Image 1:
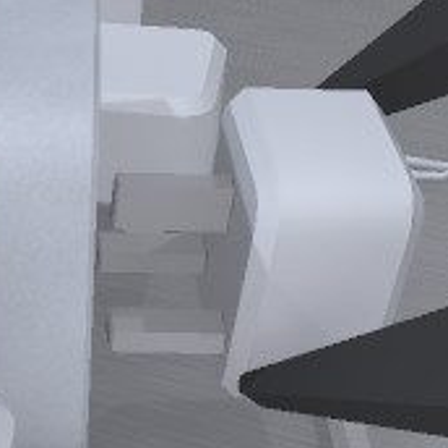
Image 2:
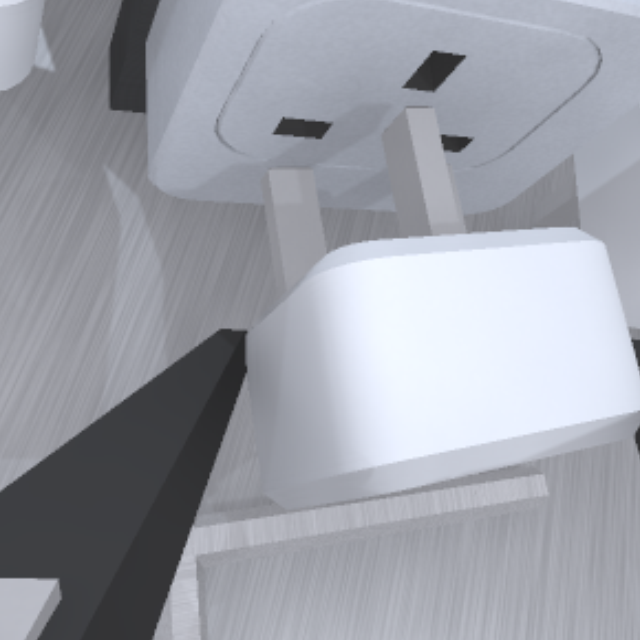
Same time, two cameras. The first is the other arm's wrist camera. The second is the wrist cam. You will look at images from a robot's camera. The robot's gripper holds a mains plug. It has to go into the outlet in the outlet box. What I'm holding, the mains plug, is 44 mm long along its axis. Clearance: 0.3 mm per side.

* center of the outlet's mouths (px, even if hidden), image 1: (94, 201)
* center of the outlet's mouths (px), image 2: (407, 102)
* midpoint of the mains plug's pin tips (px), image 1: (107, 241)
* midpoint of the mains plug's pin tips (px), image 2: (384, 142)
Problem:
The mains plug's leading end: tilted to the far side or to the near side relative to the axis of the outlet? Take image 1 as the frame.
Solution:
near side
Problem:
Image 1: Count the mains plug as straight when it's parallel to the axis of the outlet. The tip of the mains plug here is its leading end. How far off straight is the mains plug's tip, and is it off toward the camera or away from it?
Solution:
6°, toward the camera
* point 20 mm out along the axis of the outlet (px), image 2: (429, 245)
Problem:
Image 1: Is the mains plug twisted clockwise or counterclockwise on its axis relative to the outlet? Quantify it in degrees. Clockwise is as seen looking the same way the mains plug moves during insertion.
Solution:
3 deg counterclockwise
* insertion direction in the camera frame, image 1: [-1.00, -0.03, 0.06]
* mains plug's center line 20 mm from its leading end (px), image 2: (412, 285)
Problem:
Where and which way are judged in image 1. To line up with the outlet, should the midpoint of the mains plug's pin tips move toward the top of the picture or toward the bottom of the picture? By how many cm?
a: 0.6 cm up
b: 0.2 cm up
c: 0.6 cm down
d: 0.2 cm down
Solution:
a
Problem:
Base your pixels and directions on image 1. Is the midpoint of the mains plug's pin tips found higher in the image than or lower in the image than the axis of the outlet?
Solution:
lower
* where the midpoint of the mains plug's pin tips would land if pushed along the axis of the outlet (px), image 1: (92, 240)
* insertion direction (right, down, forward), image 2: [-0.15, -0.91, 0.38]
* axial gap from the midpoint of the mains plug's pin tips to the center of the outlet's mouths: 0.2 cm
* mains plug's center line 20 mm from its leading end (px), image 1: (229, 243)
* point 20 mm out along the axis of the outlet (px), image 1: (220, 204)
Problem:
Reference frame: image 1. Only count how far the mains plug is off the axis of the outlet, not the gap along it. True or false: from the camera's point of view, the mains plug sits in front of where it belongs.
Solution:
False
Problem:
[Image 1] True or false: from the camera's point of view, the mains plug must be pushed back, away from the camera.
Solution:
False
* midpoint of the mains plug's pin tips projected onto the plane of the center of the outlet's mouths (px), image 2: (381, 126)
